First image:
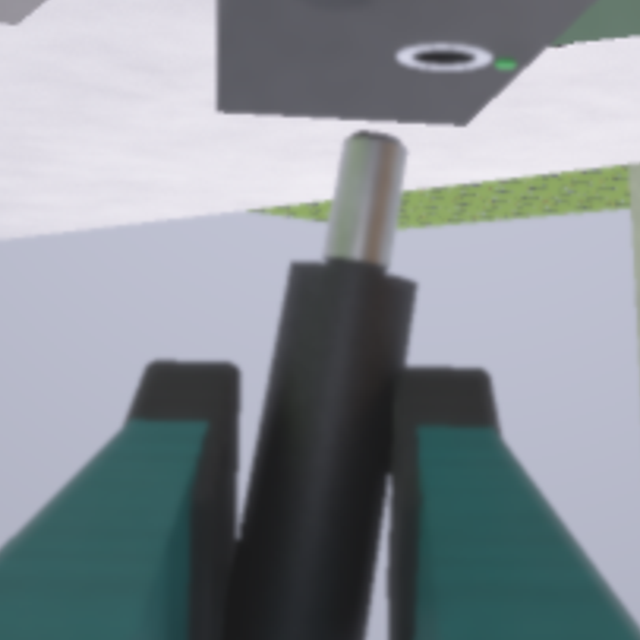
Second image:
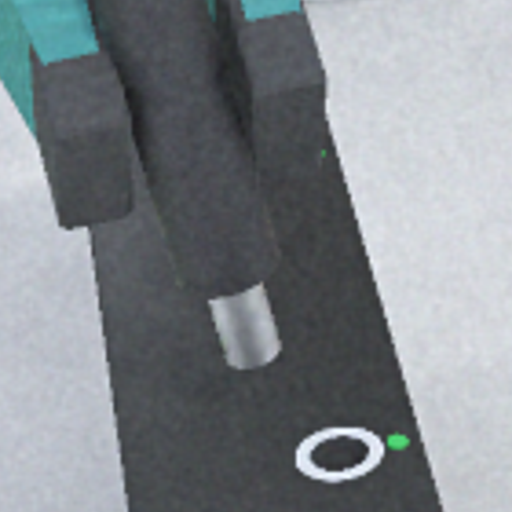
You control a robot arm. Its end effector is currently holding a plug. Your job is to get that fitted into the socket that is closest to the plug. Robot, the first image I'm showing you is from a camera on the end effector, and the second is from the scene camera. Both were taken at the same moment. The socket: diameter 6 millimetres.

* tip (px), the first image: (377, 136)
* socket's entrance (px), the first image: (444, 57)
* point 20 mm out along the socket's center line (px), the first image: (441, 286)
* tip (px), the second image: (255, 358)
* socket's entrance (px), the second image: (339, 453)
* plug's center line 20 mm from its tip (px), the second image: (205, 191)
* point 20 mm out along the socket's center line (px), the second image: (319, 282)
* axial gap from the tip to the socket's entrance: 8.8 mm
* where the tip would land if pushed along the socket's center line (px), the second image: (264, 431)
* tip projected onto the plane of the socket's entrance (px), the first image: (380, 35)
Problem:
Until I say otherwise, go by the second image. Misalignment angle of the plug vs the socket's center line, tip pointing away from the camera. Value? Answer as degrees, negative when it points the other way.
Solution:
0
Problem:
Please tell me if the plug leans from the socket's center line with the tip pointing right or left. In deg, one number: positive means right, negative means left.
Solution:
8
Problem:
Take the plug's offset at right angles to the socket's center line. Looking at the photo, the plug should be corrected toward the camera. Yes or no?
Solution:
Yes
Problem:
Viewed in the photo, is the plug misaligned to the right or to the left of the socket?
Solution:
Left
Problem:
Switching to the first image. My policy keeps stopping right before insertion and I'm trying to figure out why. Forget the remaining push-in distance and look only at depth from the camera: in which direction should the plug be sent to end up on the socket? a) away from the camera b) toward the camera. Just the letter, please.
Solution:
a
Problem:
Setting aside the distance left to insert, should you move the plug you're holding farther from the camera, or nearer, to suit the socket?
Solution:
Farther
